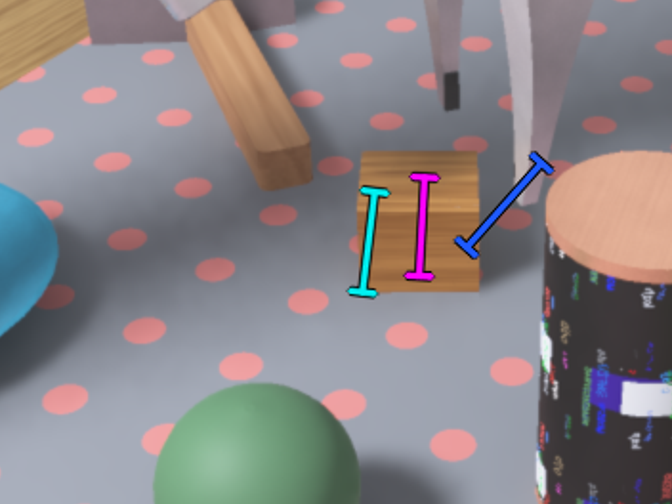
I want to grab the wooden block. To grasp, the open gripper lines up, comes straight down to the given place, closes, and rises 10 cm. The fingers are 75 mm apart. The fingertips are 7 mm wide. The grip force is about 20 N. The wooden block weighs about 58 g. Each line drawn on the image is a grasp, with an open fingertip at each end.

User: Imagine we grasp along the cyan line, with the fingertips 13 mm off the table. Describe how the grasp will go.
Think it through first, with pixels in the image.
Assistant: Open fingertips: (374, 191) and (362, 292)
Way in: clear.
The fingers overlap it by 28 mm from their tips.
Width at the pads: 47 mm
Once gripped, the pads press on it head-on.
Weight: about 58 g
Center of mass: (419, 220), 24 mm horizontally from the middle of where it's gripped
The pads can hold that.
Answer: It's held firmly, and lifts cleanly.
